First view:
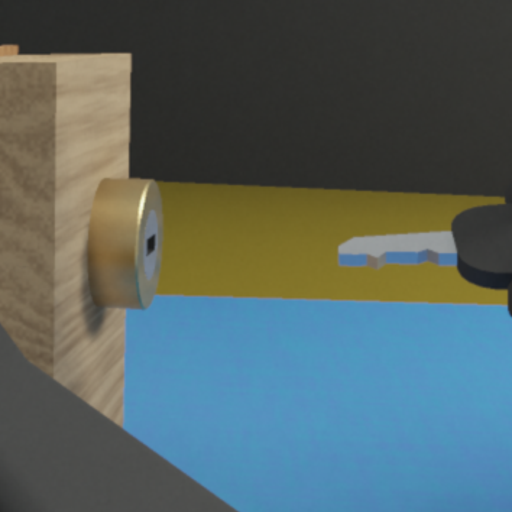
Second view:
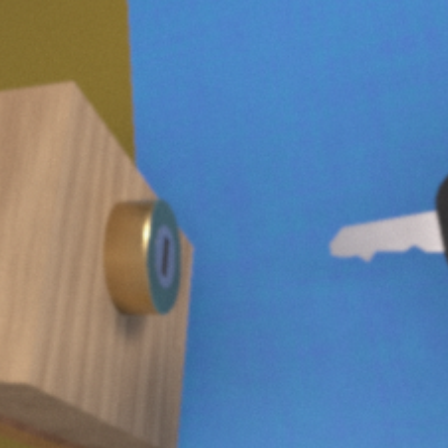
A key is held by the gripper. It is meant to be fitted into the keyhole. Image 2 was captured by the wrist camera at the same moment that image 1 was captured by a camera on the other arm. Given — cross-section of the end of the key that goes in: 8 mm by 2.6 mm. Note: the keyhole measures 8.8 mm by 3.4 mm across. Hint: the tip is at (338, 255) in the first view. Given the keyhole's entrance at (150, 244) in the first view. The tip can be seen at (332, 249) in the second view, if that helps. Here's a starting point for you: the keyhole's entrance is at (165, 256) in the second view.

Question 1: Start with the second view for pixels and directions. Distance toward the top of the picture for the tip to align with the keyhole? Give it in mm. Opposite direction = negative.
0
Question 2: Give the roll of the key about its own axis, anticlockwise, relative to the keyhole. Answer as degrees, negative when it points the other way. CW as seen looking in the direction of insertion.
23
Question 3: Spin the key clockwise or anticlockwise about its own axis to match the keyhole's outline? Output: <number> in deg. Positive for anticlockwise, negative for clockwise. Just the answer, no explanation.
-23
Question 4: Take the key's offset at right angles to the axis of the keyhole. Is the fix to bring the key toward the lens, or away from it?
Toward the lens, 1 mm.
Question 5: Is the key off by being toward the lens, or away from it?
Away from the lens, 1 mm.
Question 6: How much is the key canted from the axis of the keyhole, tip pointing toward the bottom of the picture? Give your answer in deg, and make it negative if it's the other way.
8
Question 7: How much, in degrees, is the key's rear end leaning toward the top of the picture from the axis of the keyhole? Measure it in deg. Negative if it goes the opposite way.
8
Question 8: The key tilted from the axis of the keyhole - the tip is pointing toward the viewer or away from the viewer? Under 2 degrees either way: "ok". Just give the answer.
Away
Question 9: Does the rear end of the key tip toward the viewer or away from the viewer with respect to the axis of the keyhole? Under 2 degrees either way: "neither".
Toward
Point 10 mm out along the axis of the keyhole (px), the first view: (202, 247)
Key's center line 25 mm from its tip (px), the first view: (484, 246)
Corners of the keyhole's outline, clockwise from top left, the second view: (164, 235), (169, 241), (165, 277), (161, 272)
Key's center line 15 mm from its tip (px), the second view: (412, 236)
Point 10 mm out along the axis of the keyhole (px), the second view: (209, 255)
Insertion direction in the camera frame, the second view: [-0.90, 0.03, 0.44]
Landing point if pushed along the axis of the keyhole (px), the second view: (166, 254)
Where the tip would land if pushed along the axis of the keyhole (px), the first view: (151, 247)
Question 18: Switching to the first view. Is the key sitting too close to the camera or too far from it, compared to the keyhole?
Too far
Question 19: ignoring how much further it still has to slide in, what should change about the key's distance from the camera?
make it closer
